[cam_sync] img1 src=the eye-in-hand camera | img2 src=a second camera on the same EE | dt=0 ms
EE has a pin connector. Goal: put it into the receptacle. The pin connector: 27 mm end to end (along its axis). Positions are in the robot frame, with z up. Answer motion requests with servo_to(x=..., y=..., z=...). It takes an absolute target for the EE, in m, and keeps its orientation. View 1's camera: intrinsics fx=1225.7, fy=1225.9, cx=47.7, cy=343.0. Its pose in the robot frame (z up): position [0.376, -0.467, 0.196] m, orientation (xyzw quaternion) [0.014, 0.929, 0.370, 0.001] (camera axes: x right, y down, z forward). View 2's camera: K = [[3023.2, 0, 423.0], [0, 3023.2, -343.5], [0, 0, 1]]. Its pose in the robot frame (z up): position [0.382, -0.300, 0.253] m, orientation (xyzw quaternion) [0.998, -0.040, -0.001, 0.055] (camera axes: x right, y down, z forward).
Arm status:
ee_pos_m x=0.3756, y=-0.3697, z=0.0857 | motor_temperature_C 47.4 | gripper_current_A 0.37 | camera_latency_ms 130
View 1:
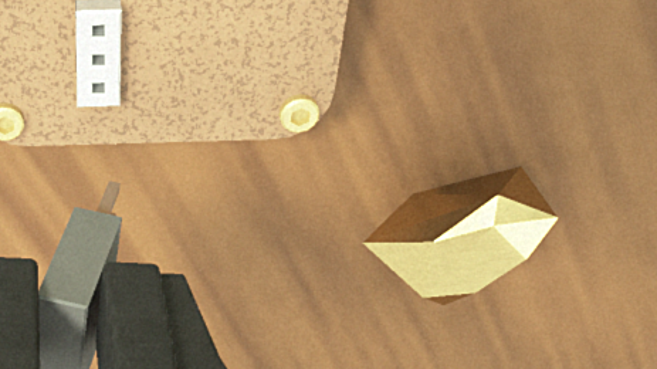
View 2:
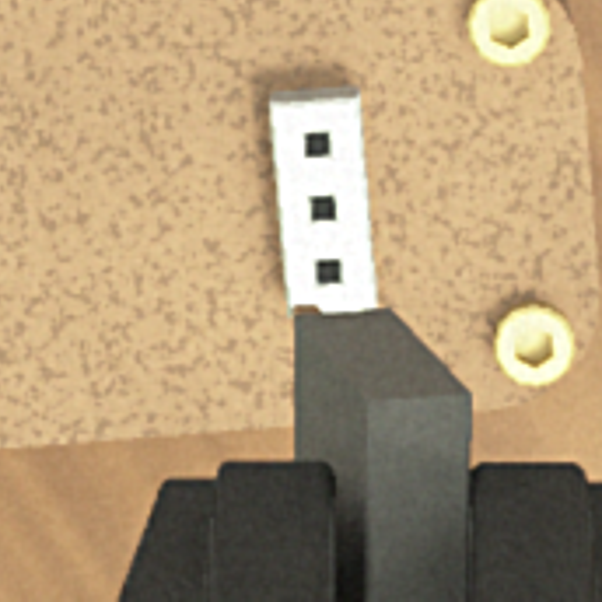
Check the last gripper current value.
0.37 A

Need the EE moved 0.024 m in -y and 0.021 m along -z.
servo_to(x=0.3756, y=-0.3937, z=0.0647)
